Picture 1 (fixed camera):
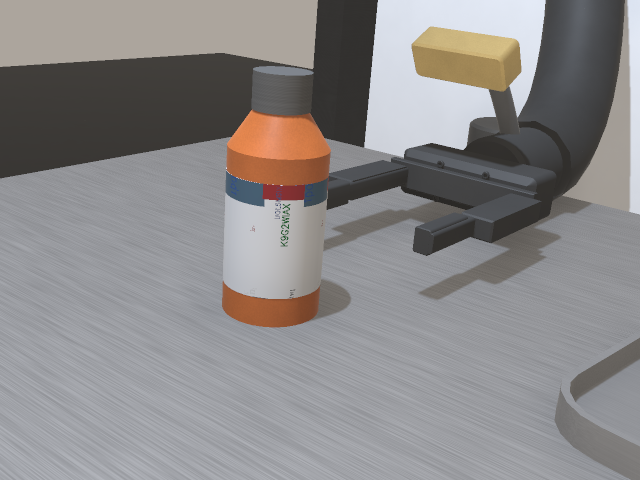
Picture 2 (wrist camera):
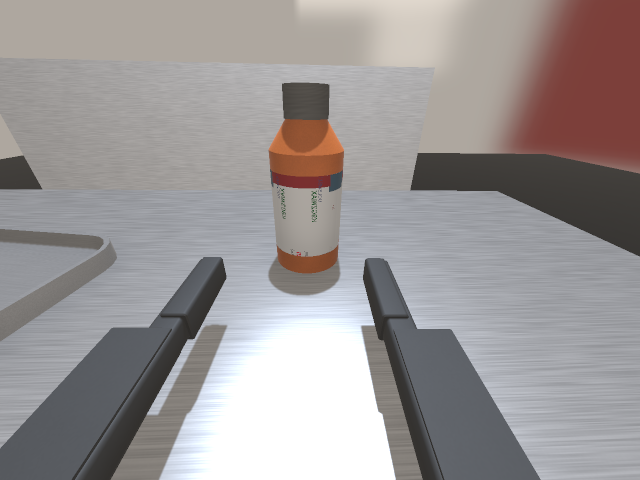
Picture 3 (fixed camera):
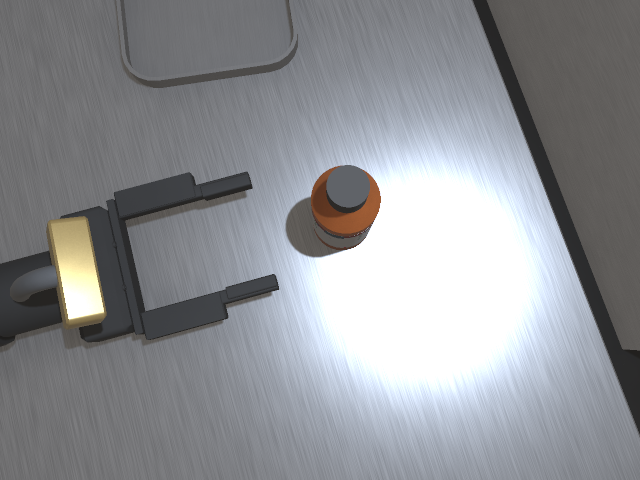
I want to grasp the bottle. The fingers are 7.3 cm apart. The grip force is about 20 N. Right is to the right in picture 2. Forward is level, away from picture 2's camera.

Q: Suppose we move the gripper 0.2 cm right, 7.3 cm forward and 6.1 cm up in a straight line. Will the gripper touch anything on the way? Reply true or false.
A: false
